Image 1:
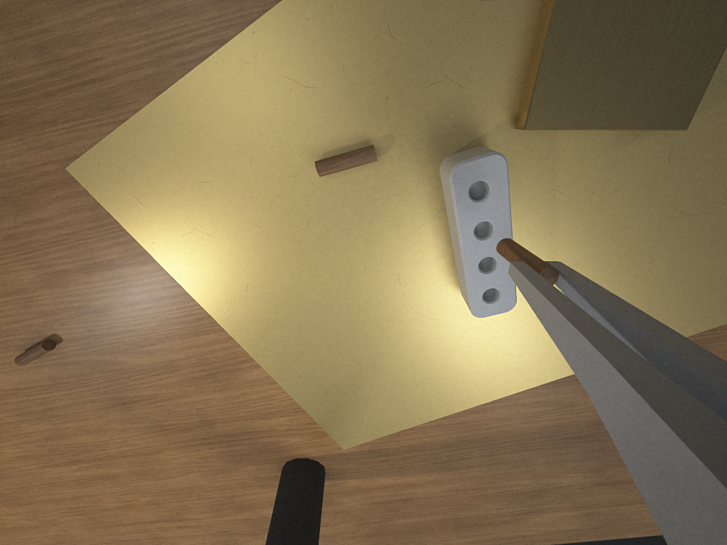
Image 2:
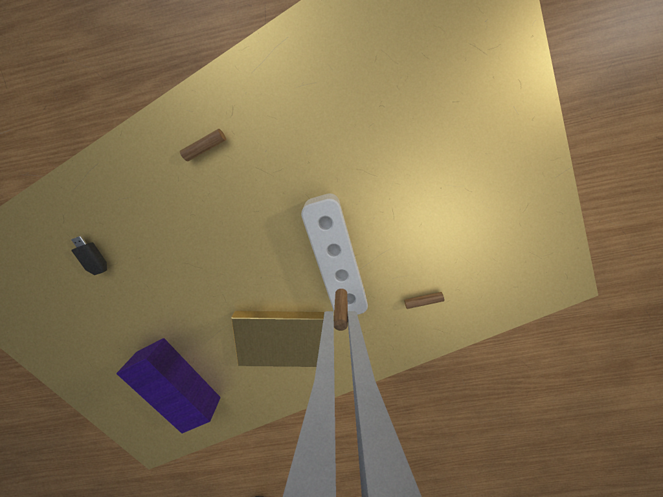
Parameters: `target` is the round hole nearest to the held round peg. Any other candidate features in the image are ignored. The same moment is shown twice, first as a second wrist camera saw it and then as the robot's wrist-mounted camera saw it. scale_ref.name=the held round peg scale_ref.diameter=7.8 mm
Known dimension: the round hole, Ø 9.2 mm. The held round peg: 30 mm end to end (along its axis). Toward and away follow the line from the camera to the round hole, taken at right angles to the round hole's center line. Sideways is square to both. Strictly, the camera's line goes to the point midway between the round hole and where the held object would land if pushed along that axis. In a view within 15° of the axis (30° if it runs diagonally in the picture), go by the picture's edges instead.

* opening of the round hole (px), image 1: (484, 230)
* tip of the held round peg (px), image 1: (505, 246)
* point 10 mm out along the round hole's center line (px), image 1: (491, 238)
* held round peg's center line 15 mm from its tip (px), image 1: (524, 260)
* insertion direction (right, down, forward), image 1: [0.00, -0.48, 0.87]
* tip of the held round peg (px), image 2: (341, 293)
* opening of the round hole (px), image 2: (341, 276)
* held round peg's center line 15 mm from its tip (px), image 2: (340, 308)
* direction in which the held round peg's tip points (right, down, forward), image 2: [0.05, -0.41, 0.91]
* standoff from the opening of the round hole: 22.1 mm
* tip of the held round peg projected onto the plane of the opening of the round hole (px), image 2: (340, 277)
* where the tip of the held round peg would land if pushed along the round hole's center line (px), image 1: (486, 228)
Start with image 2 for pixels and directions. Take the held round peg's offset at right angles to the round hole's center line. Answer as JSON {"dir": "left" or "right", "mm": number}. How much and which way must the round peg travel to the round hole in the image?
{"dir": "right", "mm": 1.0}
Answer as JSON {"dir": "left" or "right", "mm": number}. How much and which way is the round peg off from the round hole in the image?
{"dir": "left", "mm": 1.0}
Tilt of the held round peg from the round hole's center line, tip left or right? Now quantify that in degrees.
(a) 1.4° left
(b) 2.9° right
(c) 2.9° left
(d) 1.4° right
b
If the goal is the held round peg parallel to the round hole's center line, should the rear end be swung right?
yes
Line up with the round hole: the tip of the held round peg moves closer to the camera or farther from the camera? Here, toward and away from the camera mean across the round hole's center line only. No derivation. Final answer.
closer
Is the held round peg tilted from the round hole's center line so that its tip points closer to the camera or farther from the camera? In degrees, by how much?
3.0° closer
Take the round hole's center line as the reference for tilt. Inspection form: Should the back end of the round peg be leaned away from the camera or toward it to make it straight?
The back end should be leaned 3.0° toward the camera.
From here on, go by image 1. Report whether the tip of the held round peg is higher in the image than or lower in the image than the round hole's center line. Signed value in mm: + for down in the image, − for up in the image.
-1.5
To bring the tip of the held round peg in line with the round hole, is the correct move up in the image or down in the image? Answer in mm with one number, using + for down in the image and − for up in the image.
+1.5
